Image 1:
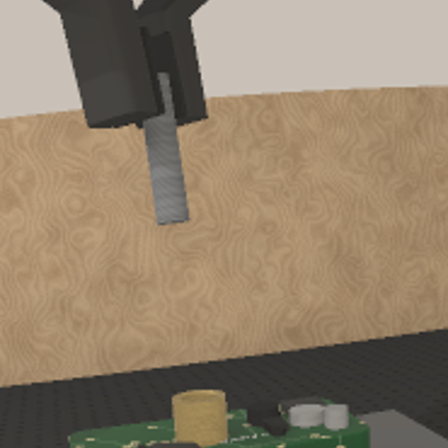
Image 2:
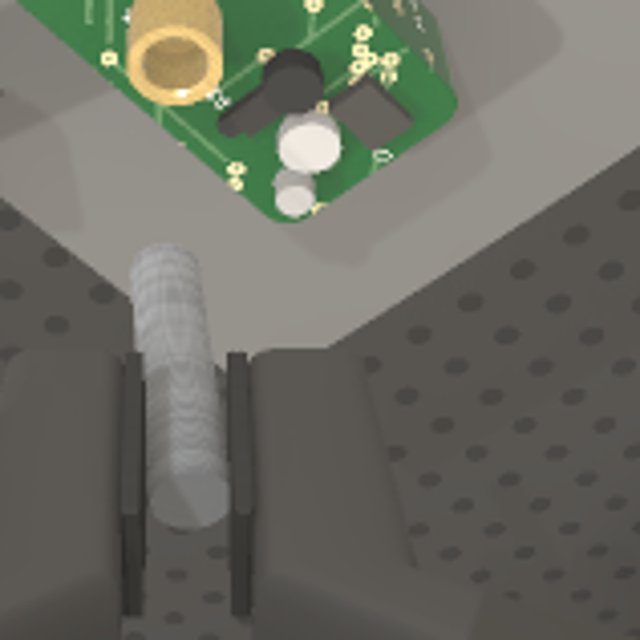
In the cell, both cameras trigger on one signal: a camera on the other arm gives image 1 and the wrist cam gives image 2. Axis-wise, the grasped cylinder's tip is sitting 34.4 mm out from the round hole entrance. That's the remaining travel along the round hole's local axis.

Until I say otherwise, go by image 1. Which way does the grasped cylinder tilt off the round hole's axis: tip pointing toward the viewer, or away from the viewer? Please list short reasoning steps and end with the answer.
If it were straight, the grasped cylinder would be seen about 89° from end-on
It's seen about 95° from end-on
Its tail end leans 95 - 89 = 6° away from the viewer, so its tip points toward the viewer
So: toward
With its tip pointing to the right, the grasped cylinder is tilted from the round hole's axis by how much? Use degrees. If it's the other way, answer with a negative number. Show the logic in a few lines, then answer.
Tip at (173, 222)
20 mm back along its center line: (158, 121)
If it were straight, that would be at (161, 119)
The difference has a component of 2.9 px to the left
At about 5.17 px/mm, that's 2.9 / 5.17 = 0.6 mm
Its tail end leans asin(0.6 / 20) = 2° that way, so its tip points to the right
So: 2
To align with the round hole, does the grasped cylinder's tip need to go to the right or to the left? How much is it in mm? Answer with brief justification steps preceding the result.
Tip at (173, 222), round hole at (198, 396)
Gap along the axis ≈ 34.4 mm
Pushed straight in, it lands at (190, 396)
Its miss has a component of 8.1 px to the left
Scale that way ≈ 5.05 px/mm
Offset = 8.1 / 5.05 = 1.6 mm
So: right, 1.6 mm
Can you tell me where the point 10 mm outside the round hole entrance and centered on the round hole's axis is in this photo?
(194, 346)
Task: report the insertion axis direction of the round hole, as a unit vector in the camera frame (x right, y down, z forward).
[0.12, 0.99, 0.12]
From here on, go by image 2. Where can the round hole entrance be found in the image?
(175, 66)
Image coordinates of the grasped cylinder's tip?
(165, 271)
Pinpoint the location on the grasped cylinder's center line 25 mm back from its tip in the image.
(187, 463)
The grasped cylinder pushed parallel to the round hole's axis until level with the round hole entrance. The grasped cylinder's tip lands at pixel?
(167, 56)
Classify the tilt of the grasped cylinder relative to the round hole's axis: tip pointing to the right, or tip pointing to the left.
left
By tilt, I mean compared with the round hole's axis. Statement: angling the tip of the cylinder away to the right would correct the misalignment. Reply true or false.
true
